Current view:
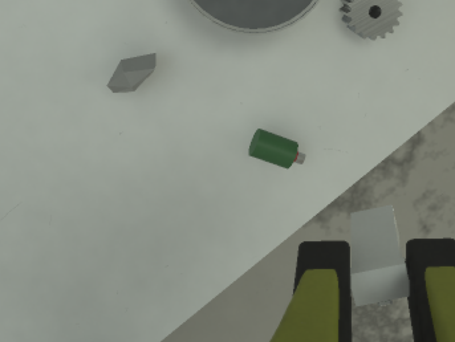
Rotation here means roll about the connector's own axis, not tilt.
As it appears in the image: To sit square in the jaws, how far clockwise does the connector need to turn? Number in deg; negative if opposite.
+12

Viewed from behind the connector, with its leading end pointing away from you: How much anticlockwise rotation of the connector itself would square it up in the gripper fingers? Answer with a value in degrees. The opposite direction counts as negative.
-12

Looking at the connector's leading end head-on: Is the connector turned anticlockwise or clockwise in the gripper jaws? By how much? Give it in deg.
clockwise, 12°

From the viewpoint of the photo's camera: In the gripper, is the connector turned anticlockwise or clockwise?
anticlockwise
